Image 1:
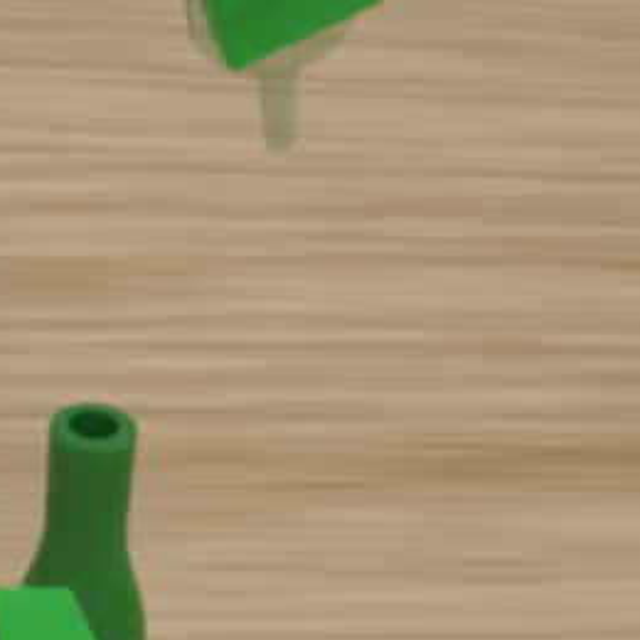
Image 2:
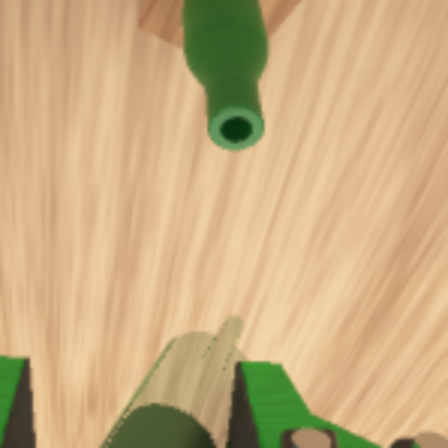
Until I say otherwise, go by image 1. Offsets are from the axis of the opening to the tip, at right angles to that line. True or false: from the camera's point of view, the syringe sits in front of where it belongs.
False

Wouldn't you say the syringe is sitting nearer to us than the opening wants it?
No

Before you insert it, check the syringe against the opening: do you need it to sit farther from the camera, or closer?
Closer

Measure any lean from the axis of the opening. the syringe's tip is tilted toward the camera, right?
no

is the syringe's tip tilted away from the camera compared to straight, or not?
yes

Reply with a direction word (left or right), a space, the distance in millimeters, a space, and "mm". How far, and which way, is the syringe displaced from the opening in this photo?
right 17 mm

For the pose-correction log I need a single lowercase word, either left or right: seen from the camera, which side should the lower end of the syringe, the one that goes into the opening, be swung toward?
left

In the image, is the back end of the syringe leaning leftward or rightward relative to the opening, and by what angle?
Leftward, 11°

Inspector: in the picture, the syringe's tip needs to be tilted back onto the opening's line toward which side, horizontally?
Left
